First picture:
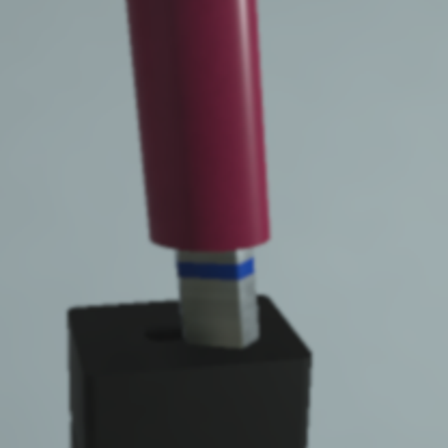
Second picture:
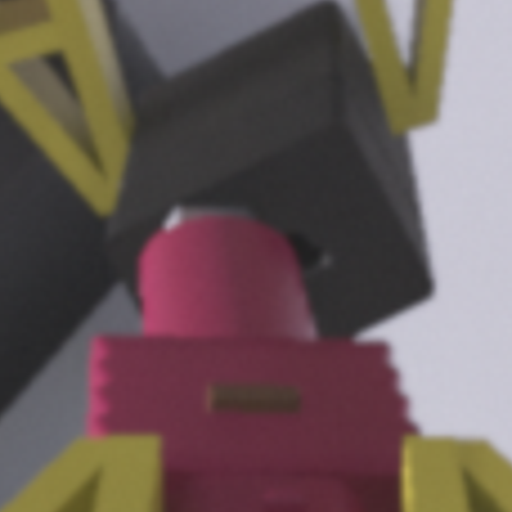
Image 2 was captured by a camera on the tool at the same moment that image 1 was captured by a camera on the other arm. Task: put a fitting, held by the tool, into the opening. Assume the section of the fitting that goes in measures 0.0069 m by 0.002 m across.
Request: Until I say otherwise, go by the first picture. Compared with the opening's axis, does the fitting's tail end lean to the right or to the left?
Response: left
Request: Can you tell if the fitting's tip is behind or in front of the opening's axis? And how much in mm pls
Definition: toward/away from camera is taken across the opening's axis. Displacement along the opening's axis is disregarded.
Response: 4.9 mm in front
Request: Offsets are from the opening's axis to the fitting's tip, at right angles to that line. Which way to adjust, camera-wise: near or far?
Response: Far.
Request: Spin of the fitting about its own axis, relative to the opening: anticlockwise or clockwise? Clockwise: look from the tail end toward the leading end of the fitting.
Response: clockwise
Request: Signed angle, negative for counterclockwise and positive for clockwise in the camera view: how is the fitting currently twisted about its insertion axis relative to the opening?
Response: 31°
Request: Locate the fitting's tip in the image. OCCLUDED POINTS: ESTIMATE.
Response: (217, 340)
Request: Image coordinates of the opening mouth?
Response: (184, 331)
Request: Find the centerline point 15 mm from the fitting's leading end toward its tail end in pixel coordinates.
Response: (203, 171)
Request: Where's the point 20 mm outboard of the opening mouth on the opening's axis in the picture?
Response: (186, 111)
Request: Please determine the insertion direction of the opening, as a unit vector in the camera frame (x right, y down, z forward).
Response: [-0.01, 0.95, 0.30]
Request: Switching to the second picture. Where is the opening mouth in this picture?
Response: (270, 268)
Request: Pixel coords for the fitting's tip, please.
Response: (212, 221)
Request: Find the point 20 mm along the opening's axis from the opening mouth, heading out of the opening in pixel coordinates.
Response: (267, 390)
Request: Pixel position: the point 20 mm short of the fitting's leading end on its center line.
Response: (227, 321)
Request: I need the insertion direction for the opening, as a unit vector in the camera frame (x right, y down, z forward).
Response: [0.01, -0.15, 0.99]
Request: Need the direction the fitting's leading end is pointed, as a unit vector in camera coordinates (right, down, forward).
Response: [-0.07, -0.10, 0.99]
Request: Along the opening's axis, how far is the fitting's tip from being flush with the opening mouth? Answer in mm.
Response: 1.3 mm
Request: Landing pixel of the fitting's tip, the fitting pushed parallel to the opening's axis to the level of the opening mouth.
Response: (213, 215)
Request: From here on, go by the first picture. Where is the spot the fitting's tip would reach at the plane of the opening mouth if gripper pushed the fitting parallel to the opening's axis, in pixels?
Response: (217, 355)
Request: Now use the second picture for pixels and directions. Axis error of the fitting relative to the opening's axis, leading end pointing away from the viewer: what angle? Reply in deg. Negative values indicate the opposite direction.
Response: +3
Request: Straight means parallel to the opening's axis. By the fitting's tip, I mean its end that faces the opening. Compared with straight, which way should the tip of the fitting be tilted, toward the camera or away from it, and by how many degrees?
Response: Toward the camera, 3°
